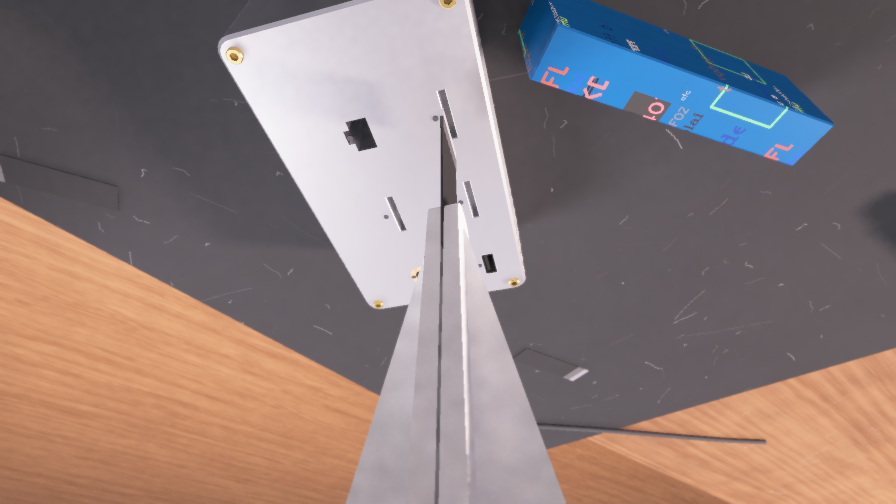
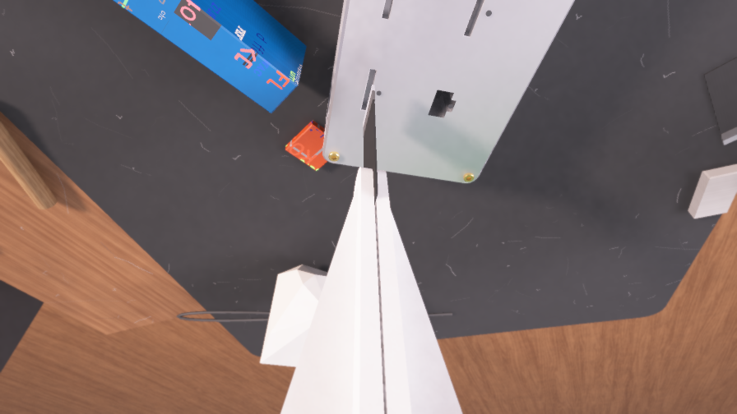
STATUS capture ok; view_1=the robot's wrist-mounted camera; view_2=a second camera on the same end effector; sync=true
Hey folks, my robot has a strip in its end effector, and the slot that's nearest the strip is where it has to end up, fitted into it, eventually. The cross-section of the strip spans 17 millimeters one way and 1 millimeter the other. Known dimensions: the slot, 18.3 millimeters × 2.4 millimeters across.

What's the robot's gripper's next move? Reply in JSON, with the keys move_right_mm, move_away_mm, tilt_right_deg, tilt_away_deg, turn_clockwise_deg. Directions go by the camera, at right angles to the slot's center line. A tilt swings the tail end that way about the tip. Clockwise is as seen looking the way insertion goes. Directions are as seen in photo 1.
{"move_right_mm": 0.0, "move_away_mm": 0.0, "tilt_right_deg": 0, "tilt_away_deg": 0, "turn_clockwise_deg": 0}
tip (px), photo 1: x=448, y=131
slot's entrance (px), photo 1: x=448, y=115
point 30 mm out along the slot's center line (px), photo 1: x=448, y=170
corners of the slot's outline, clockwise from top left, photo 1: x=437, y=91, x=444, y=89, x=457, y=137, x=451, y=139
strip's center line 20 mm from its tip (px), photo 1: x=448, y=170
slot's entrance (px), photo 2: x=368, y=91
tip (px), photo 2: x=368, y=104
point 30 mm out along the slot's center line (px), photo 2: x=369, y=135
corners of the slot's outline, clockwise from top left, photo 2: x=370, y=69, x=376, y=70, x=366, y=110, x=361, y=109
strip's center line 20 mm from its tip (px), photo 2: x=369, y=135
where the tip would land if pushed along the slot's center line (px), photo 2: x=368, y=91
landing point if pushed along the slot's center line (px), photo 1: x=448, y=115
